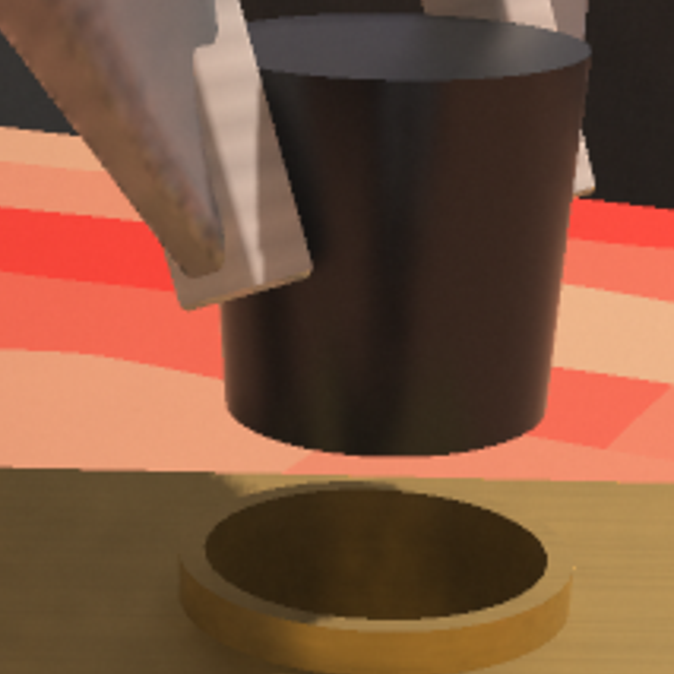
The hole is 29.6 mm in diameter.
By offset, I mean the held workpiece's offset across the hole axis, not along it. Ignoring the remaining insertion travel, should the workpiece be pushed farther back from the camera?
No.
